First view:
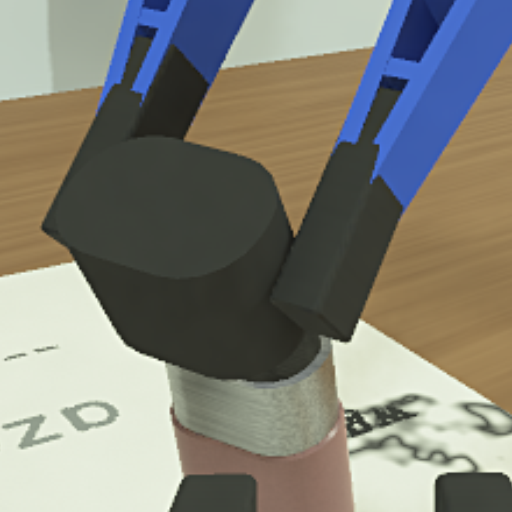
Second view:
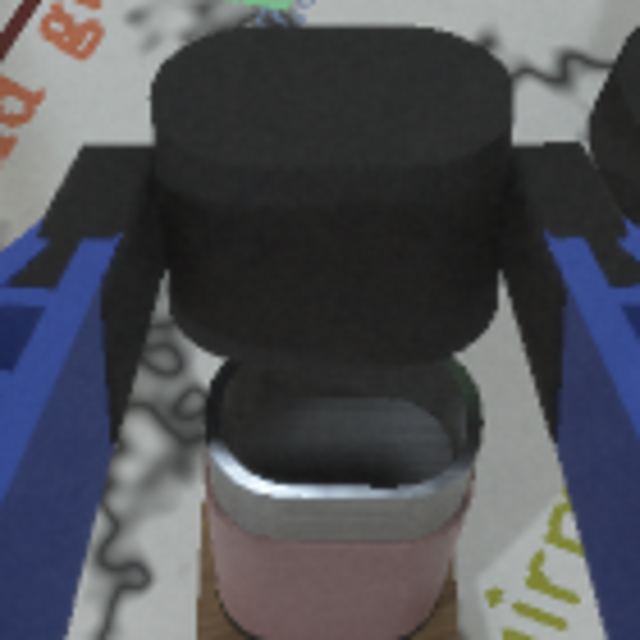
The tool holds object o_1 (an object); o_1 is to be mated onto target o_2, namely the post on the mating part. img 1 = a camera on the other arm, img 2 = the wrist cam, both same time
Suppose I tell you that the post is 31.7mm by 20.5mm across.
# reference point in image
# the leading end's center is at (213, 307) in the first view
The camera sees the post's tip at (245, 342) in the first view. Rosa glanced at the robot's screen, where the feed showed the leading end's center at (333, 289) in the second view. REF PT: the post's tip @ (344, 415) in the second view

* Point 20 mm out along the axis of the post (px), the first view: (231, 248)
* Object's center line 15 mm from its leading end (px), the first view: (187, 251)
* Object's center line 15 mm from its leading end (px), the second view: (332, 183)
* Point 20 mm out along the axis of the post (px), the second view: (352, 336)
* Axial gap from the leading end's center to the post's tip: 14 mm
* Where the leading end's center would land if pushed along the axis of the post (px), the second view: (329, 347)
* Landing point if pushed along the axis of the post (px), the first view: (225, 373)
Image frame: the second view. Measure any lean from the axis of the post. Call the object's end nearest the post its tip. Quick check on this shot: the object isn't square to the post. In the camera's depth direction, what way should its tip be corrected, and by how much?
Away from the camera, 17.6°
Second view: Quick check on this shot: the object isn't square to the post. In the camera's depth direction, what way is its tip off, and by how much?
Toward the camera, 17.6°
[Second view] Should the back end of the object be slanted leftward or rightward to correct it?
It should be slanted rightward.
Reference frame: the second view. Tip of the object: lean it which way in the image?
Left
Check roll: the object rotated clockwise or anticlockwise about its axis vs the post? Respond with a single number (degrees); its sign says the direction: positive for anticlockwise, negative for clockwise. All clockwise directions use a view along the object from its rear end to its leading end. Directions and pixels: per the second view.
0.0
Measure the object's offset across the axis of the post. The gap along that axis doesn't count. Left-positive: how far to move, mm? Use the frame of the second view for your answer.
-2 mm
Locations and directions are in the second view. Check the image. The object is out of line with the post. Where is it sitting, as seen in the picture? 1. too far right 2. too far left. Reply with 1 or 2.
2
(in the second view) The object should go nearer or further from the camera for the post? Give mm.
Nearer, 9 mm.
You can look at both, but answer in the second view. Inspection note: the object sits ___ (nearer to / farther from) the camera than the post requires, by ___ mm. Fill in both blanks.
Farther from, 9 mm
